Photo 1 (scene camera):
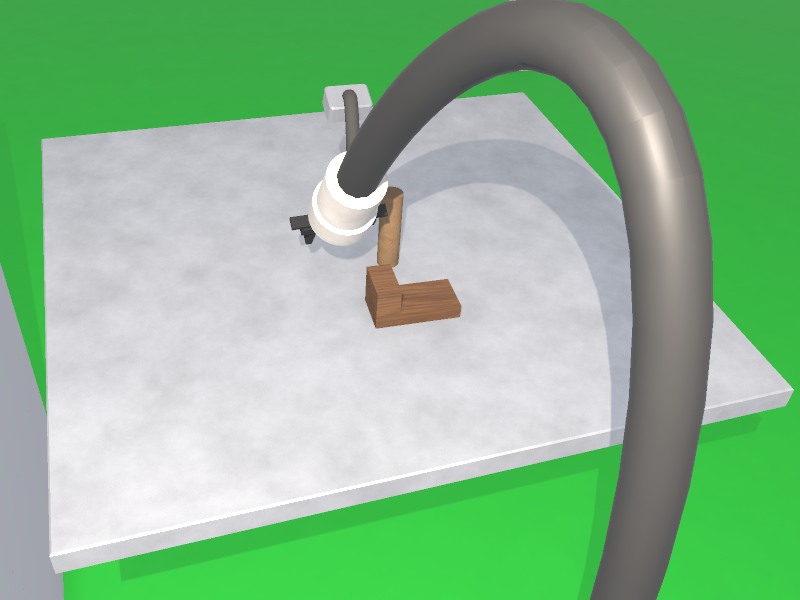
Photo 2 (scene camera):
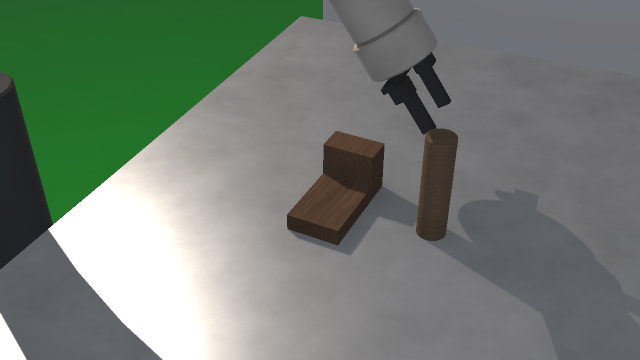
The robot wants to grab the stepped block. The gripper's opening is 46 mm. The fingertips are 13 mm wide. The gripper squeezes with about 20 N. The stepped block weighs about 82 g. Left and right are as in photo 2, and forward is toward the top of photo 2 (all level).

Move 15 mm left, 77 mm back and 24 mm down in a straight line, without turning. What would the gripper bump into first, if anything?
The cylinder
